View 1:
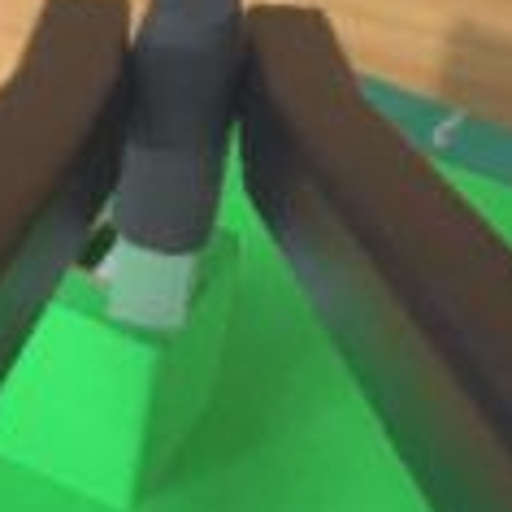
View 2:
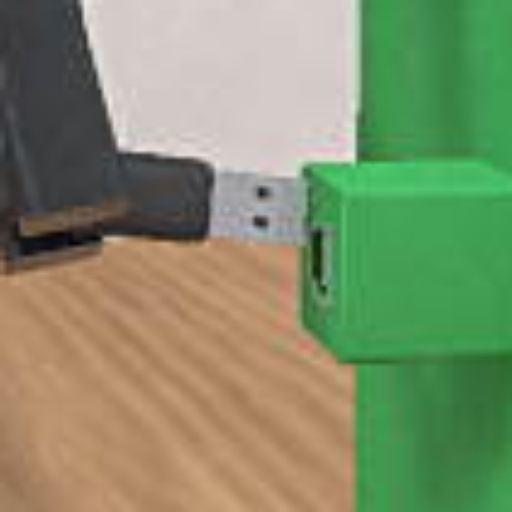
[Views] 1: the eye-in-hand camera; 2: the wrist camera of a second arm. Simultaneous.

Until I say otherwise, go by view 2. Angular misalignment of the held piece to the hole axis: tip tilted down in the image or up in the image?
down
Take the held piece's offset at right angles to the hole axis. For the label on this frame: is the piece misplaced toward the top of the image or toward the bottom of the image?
Top
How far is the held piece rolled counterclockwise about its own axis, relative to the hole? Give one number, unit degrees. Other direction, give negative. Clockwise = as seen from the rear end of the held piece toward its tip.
+10
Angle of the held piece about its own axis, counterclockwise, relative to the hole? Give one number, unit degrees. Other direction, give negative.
+10
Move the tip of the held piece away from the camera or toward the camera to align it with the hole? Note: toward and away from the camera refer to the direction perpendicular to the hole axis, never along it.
toward
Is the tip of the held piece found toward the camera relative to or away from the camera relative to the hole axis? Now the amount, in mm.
5.6 mm away
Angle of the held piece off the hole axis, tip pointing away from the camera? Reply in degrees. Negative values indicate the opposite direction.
0
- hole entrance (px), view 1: (117, 254)
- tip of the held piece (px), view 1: (153, 298)
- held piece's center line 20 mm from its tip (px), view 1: (173, 160)
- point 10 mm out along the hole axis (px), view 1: (128, 180)
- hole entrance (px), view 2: (320, 261)
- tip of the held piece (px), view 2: (301, 213)
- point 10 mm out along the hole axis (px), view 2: (238, 263)
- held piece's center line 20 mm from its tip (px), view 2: (137, 195)
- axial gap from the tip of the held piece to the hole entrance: 0.8 mm
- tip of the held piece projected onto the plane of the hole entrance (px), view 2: (307, 213)
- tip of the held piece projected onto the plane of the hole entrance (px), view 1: (152, 304)
